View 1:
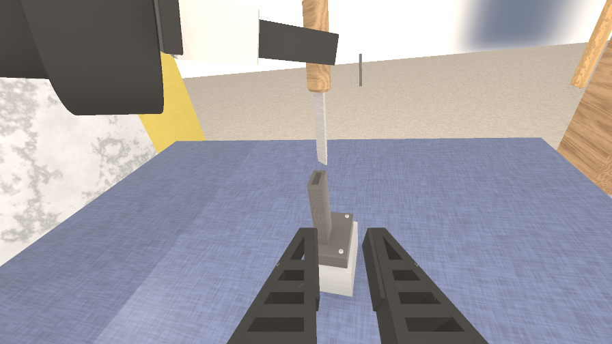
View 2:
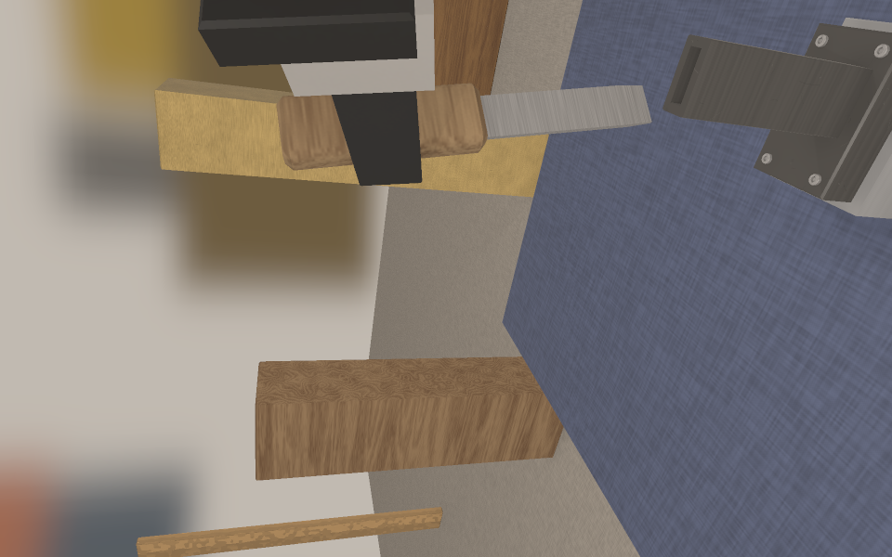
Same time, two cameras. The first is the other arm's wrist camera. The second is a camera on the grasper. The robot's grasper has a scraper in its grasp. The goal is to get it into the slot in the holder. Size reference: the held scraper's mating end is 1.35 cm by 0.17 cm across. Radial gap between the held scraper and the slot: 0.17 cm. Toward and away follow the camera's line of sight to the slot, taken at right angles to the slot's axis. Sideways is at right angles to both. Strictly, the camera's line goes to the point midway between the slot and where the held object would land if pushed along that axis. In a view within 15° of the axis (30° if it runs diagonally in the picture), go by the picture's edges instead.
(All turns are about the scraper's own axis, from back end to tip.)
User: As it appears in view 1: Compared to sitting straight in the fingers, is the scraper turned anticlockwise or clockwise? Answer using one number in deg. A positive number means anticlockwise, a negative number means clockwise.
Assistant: -5

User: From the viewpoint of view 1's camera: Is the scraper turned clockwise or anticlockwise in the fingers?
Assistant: clockwise

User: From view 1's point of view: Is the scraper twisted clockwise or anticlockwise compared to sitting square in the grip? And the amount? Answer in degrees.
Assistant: 5 degrees clockwise
